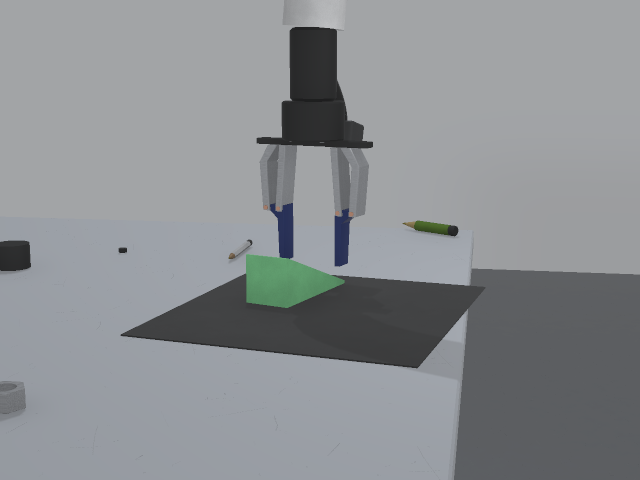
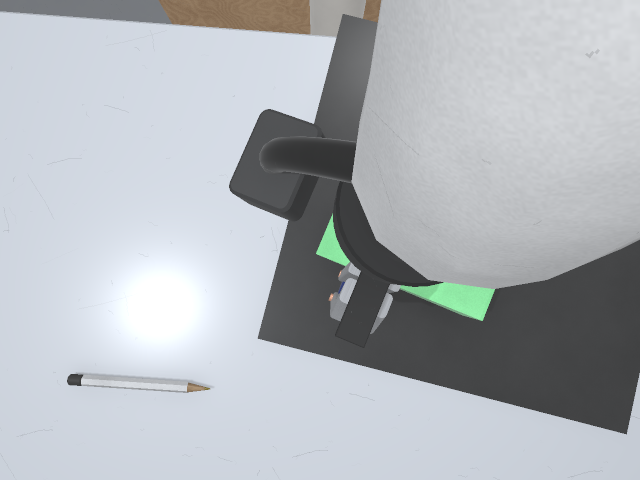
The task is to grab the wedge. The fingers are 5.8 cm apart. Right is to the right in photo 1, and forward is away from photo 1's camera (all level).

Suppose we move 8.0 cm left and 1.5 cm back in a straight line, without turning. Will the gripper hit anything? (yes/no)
yes
